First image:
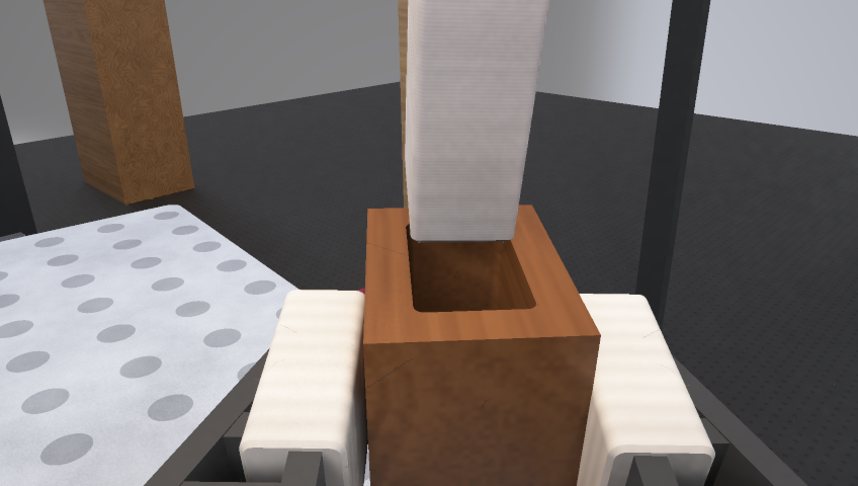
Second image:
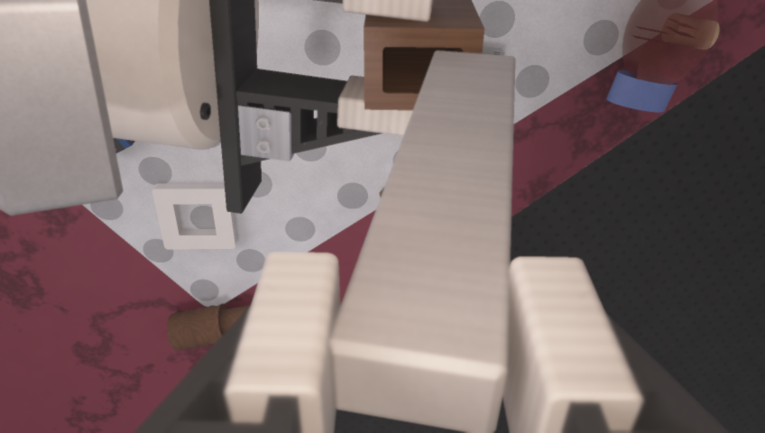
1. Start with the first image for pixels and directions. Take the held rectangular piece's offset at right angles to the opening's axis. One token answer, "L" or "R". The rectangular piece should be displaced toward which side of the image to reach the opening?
R

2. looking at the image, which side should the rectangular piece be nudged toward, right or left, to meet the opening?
right

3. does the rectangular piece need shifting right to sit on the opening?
yes

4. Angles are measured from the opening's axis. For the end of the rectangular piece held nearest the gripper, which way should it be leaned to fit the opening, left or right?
left

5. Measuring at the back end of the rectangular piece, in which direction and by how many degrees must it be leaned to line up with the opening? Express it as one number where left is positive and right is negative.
+3°

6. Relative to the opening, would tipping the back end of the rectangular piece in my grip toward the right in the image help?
No

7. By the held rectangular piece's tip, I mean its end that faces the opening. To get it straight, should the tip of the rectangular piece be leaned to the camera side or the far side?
Lean it 10° to the camera side.

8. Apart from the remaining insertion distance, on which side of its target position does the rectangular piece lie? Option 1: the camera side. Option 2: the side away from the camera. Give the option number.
2

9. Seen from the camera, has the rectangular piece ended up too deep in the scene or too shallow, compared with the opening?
Too deep

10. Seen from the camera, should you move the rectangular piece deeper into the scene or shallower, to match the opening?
Shallower
